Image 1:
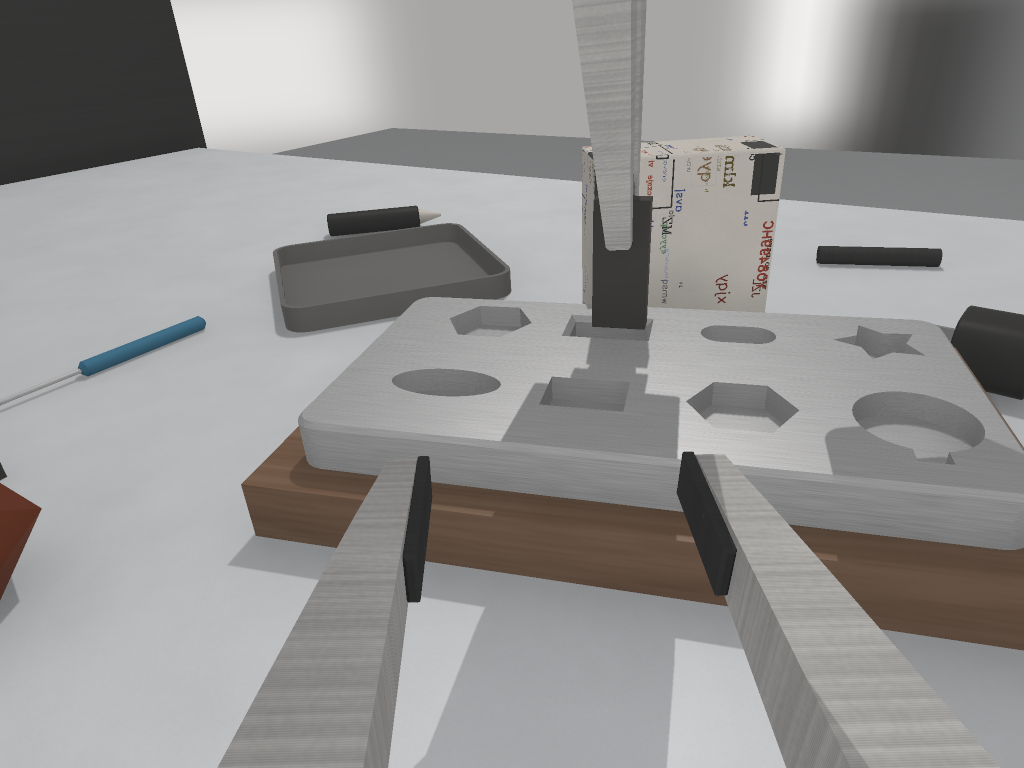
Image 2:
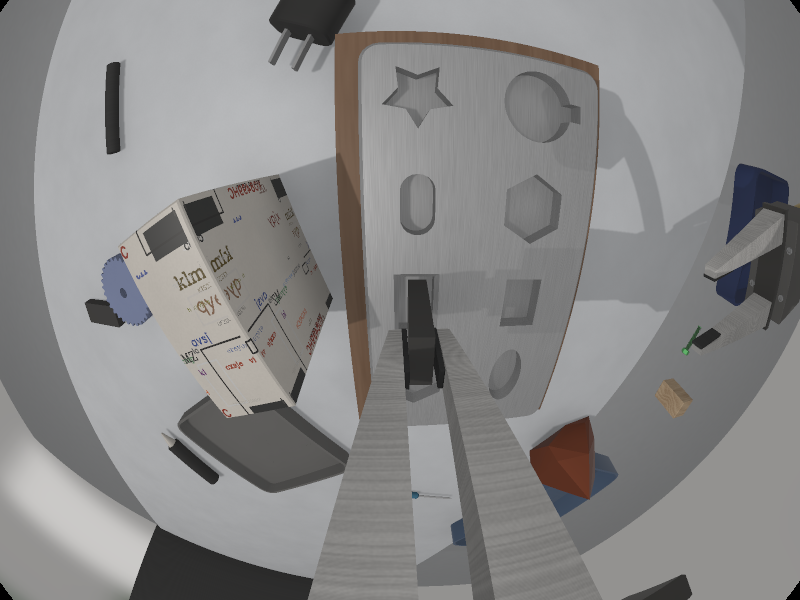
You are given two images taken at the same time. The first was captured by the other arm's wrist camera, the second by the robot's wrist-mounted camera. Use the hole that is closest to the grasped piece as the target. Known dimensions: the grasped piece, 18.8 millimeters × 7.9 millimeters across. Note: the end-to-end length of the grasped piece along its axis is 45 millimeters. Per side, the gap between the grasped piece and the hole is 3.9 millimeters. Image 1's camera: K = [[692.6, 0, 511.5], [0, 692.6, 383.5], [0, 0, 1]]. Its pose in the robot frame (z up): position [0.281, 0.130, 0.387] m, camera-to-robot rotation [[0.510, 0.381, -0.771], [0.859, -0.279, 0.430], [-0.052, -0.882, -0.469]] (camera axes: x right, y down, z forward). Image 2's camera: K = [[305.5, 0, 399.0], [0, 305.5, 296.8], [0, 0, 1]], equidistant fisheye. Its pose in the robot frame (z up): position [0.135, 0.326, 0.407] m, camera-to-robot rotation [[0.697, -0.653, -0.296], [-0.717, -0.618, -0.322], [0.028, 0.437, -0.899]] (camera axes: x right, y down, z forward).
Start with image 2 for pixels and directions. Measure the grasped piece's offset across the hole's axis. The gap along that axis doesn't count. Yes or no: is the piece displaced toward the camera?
Yes
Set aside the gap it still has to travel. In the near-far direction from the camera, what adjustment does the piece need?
Move it farther from the camera.
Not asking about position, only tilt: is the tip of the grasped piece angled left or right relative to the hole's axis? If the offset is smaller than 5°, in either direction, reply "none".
none
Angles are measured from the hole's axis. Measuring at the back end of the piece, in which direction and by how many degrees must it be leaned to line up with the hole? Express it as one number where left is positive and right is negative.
-3°
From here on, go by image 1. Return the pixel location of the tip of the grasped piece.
[619, 324]
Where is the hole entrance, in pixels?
[608, 327]
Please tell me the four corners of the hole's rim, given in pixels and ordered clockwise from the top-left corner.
[576, 316], [647, 320], [643, 338], [568, 333]
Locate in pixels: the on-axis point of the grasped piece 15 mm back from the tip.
[620, 284]
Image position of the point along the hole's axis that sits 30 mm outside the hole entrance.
[609, 246]
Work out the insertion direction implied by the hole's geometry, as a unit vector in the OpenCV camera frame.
[0.05, 0.88, 0.47]
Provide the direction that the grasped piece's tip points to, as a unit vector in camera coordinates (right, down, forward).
[0.04, 0.90, 0.43]
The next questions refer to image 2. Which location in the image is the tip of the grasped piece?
[416, 299]
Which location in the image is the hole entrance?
[416, 305]
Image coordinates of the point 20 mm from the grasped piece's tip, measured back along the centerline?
[418, 322]
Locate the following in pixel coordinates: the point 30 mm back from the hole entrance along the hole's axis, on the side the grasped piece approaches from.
[422, 344]
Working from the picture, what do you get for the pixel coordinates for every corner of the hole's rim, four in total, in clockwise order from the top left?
[398, 278], [434, 278], [432, 330], [398, 331]
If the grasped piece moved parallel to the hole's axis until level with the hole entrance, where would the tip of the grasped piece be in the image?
[416, 297]
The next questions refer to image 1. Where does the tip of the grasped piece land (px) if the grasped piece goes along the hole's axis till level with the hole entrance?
[619, 327]
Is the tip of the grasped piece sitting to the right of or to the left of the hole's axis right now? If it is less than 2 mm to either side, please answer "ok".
right
